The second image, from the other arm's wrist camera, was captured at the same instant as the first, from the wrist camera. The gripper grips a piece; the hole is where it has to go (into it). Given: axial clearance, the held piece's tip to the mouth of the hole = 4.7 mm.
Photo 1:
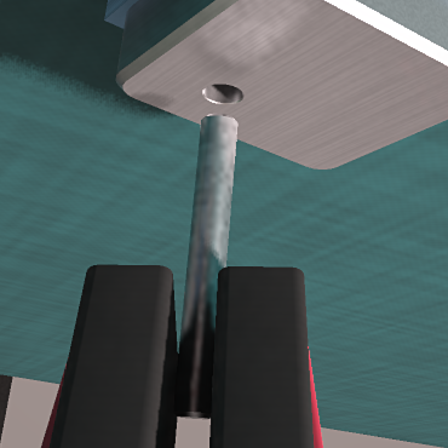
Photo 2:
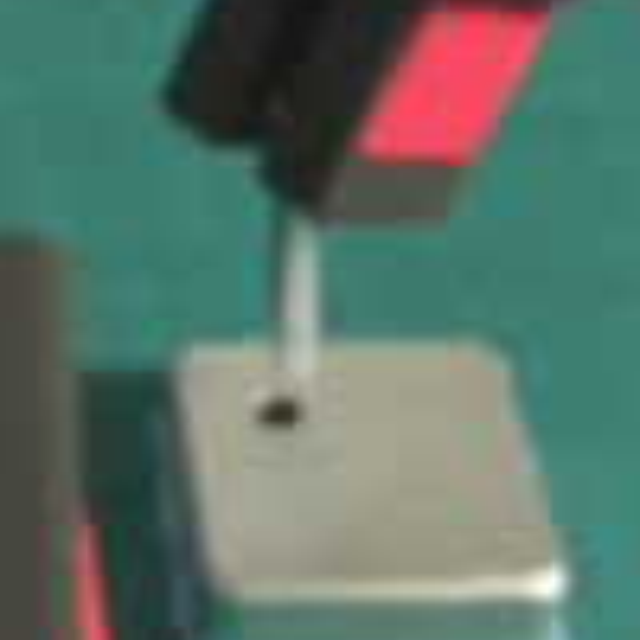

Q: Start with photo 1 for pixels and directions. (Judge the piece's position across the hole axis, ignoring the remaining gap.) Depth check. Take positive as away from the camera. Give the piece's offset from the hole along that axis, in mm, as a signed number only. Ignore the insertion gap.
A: -2.0
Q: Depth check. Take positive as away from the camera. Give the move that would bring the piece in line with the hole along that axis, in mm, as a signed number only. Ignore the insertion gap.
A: +2.0
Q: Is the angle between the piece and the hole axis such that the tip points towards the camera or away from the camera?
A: towards
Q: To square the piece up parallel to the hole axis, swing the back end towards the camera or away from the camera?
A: towards
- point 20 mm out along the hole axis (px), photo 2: (289, 262)
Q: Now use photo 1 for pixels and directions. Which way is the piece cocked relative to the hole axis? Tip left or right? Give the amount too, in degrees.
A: 0°
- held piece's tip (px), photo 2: (293, 369)
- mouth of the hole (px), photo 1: (223, 94)
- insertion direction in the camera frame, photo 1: [0.07, -0.89, 0.45]
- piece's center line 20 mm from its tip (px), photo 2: (292, 226)
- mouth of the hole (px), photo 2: (277, 411)
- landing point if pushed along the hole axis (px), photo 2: (290, 403)
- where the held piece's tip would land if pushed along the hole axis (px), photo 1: (222, 87)
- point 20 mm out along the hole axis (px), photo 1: (209, 235)
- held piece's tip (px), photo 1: (219, 118)
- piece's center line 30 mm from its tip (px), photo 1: (198, 355)
